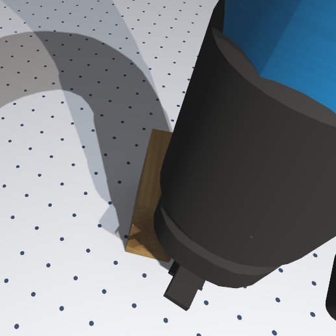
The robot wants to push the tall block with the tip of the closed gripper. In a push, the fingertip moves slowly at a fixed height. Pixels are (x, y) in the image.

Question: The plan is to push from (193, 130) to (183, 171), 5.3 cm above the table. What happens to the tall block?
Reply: It slides, and turns clockwise by about 20° (seen from above).
